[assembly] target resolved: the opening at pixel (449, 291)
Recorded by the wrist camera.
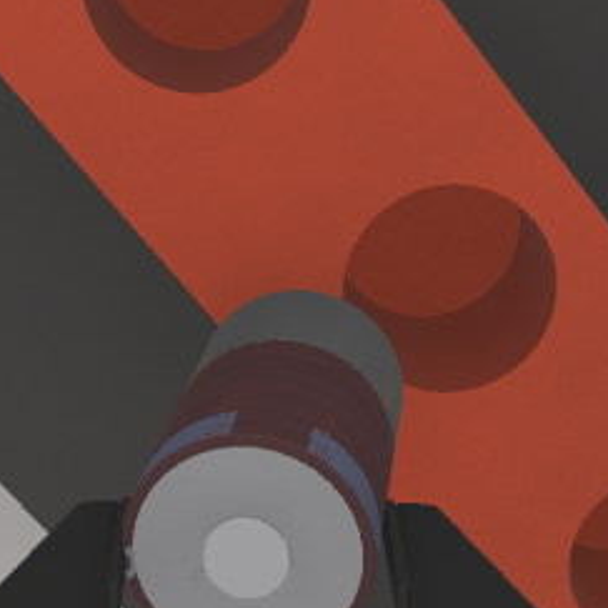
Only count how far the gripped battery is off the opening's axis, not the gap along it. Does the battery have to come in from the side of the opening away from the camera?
Yes

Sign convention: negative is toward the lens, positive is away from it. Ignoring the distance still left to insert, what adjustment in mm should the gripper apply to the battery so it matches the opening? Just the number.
-7

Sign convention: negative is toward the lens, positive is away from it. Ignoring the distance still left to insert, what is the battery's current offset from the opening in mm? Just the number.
7

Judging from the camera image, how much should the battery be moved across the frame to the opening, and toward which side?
21 mm toward the right

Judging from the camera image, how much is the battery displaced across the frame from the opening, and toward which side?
21 mm toward the left

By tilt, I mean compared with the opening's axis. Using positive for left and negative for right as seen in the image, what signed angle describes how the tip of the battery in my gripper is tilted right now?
-8°

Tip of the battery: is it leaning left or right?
Right.
